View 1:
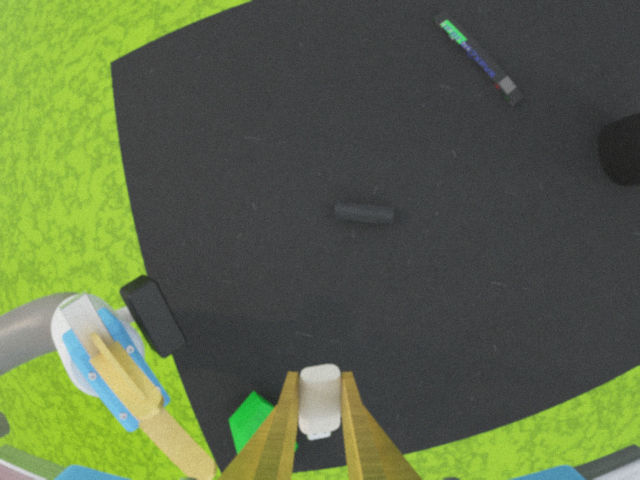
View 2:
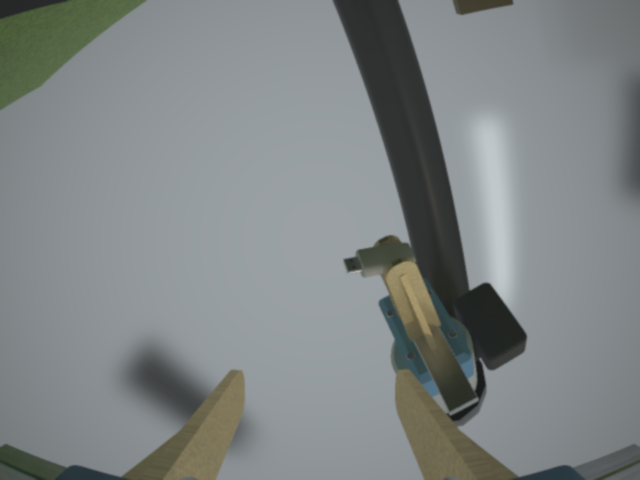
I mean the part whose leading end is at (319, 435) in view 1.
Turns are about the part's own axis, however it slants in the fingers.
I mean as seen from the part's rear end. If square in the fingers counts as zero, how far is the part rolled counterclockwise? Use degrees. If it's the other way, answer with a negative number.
14

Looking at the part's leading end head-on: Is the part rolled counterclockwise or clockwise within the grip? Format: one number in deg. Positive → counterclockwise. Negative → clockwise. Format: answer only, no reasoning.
-14

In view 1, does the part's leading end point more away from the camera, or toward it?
away

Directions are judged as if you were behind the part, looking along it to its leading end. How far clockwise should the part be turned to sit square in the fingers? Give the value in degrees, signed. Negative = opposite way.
14

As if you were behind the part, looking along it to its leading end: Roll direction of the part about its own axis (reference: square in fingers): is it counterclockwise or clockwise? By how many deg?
counterclockwise, 14°
